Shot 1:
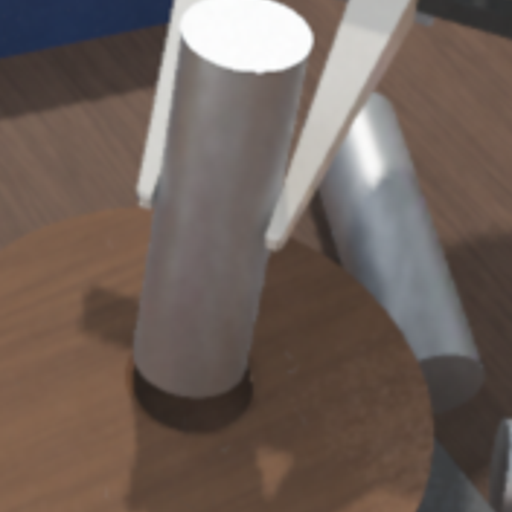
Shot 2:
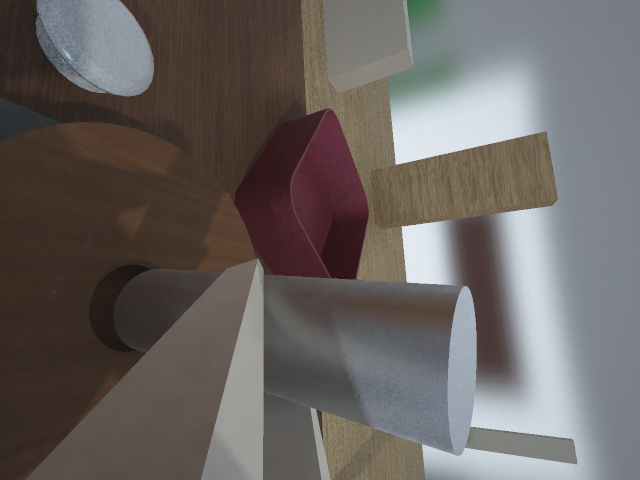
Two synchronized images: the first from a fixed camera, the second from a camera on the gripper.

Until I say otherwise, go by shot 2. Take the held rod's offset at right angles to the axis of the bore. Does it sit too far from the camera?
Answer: Yes.
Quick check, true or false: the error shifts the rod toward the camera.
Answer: False
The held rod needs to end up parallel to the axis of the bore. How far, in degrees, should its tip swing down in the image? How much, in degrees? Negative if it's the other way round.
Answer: 6.9
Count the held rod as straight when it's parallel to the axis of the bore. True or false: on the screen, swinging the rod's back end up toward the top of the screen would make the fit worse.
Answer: False
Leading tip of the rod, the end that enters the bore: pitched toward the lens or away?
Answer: Away
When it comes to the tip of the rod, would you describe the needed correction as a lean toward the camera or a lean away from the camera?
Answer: Toward
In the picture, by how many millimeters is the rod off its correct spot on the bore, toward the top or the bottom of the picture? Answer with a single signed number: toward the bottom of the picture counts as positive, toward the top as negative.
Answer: +1.3 mm
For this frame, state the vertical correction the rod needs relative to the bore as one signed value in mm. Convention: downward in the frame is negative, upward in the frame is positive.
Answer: +1.3 mm
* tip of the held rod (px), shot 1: (189, 357)
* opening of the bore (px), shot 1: (193, 380)
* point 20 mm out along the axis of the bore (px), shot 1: (199, 336)
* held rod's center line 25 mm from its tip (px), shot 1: (201, 290)
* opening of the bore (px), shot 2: (136, 307)
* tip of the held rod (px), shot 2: (156, 309)
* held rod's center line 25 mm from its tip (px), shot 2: (197, 316)
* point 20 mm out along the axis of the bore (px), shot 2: (171, 305)
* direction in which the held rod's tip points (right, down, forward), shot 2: [-0.83, 0.01, 0.56]
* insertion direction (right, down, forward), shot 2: [-0.89, 0.11, 0.44]
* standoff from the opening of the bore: 10.2 mm
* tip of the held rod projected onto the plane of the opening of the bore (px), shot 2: (139, 310)
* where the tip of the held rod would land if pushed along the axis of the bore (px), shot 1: (186, 378)
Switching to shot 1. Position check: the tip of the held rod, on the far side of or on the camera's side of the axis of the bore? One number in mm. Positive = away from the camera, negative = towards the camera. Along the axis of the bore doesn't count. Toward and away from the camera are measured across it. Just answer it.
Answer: 0.1
